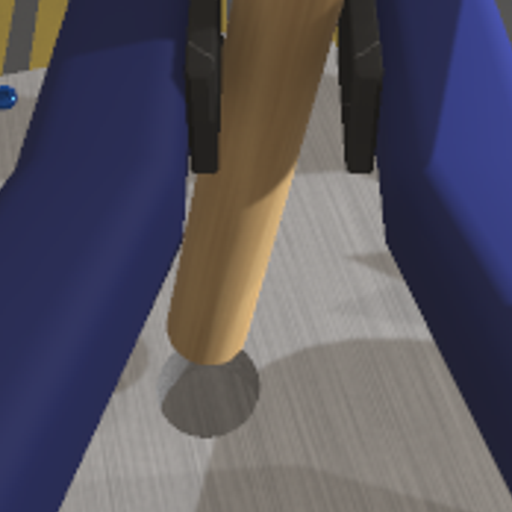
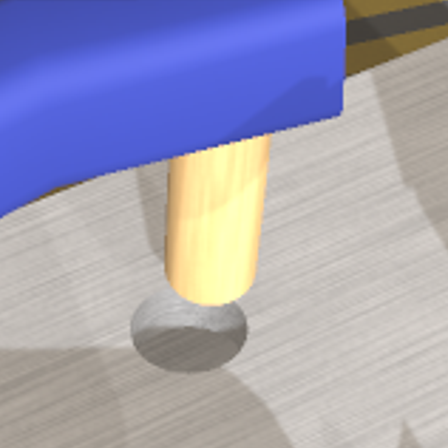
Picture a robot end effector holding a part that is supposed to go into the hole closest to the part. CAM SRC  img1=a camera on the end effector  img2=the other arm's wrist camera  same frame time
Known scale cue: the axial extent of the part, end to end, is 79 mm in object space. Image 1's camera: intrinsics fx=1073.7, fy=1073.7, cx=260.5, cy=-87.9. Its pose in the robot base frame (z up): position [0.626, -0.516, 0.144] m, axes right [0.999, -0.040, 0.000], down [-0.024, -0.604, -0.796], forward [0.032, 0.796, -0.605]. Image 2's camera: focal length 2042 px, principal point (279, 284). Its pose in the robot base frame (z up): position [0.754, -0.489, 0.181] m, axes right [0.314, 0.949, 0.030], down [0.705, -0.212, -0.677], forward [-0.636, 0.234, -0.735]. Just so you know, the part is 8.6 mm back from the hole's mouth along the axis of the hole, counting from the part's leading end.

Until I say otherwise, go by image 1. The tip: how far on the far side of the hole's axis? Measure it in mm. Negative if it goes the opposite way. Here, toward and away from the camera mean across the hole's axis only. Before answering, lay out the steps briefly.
Image 1: tip at (206, 327), hole at (208, 386)
Image 2: tip at (210, 266), hole at (188, 328)
Let g be the gap along the axis, d the offset away from image 1's camera, and s the offset to the right in image 1
s ≈ 0.2 mm
In image 1 it looks 6.1 mm out along the axis: 0.49 g + 0.87 d = 6.1
In image 2 it looks 2.1 mm across the axis (right is positive): 0.94 d + 0.33 s = 2.1
Solving: g = 8.6 mm, d = 2.2 mm
So: 2.2
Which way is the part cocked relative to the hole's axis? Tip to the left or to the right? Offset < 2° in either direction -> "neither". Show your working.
Tip at (206, 327)
30 mm back along its center line: (249, 152)
If it were straight, that would be at (197, 148)
The difference has a component of 52.3 px to the right
At about 10.56 px/mm, that's 52.3 / 10.56 = 5.0 mm
Its upper end leans asin(5.0 / 30) = 10° that way, so its tip points to the left
So: Left
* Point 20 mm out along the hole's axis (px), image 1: (202, 284)
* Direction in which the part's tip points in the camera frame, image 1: [-0.17, 0.78, 0.60]
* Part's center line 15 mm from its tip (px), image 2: (217, 175)
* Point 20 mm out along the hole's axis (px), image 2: (188, 187)
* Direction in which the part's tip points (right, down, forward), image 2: [-0.07, 0.55, 0.83]
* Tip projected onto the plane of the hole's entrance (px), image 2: (209, 324)
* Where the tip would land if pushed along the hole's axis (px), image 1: (209, 368)
